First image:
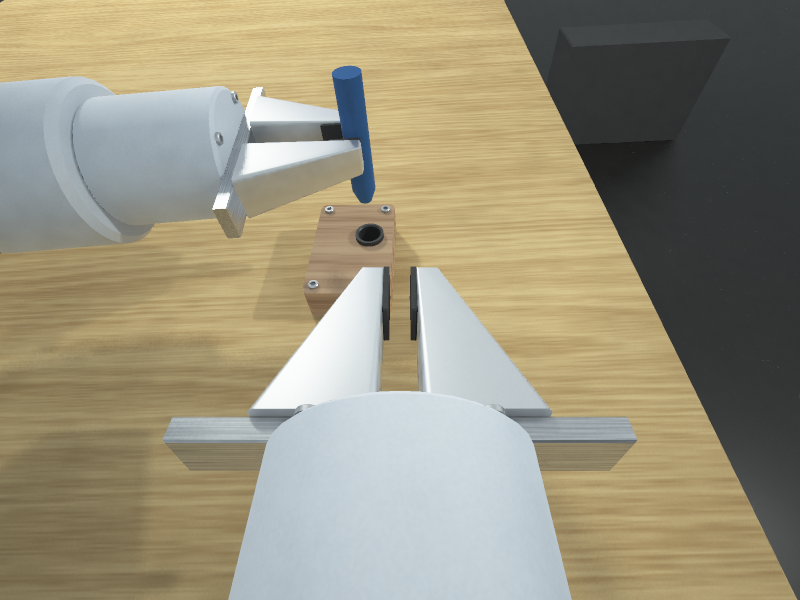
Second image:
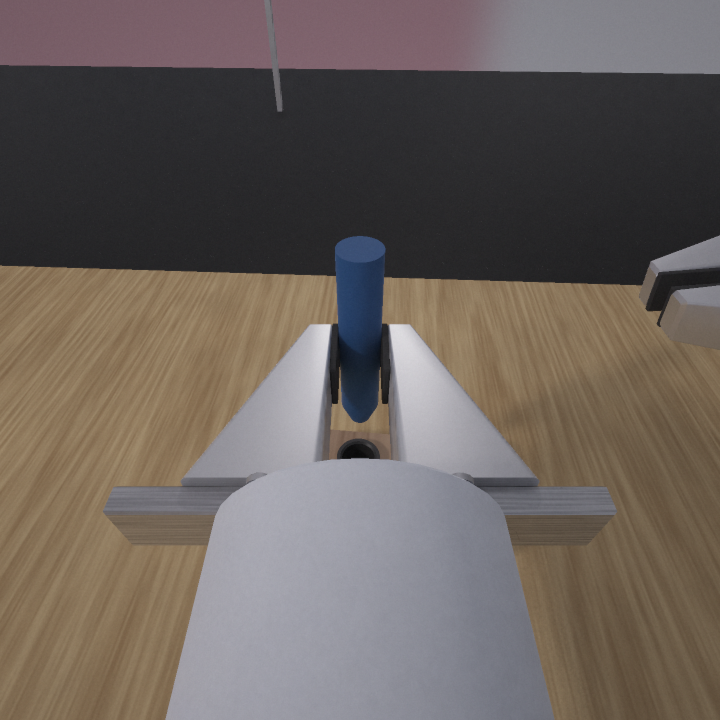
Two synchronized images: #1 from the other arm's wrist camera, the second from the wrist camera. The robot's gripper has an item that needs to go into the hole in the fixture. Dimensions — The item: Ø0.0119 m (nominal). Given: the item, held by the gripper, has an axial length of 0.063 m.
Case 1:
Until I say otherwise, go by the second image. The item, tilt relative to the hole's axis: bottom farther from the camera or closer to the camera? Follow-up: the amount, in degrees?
farther, 0.4°

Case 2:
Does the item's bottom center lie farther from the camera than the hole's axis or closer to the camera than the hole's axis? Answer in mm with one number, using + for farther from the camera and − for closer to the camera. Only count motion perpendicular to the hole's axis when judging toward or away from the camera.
1

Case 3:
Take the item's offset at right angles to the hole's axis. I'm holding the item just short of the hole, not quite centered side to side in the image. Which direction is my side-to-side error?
Rightward.
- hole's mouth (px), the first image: [369, 233]
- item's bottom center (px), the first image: [365, 199]
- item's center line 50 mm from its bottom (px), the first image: [351, 105]
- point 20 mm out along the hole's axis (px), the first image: [365, 205]
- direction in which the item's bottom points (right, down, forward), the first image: [0.05, 0.61, 0.79]
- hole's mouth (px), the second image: [358, 456]
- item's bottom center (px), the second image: [359, 414]
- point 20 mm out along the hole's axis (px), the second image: [358, 423]
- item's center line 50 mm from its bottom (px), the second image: [360, 294]
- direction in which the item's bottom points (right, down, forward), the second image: [0.00, 0.71, 0.71]
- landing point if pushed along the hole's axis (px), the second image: [359, 455]
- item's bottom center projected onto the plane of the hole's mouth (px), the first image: [370, 233]
